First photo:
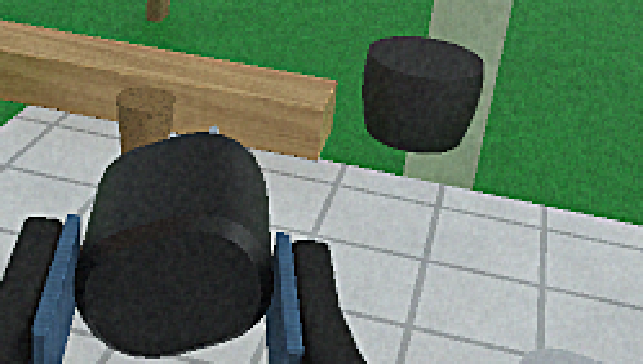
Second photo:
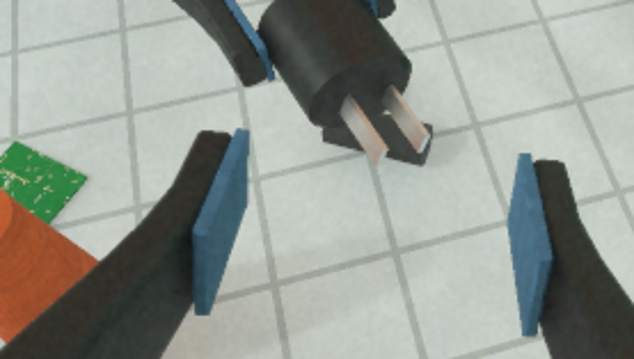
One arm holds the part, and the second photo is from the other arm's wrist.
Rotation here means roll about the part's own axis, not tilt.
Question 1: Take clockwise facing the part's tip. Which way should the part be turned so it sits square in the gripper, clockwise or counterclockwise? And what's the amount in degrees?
23.5 degrees counterclockwise
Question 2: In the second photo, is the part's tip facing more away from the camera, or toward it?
Toward
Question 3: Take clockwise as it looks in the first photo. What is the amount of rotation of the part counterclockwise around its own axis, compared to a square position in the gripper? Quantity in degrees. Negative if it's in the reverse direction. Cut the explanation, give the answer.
23.5
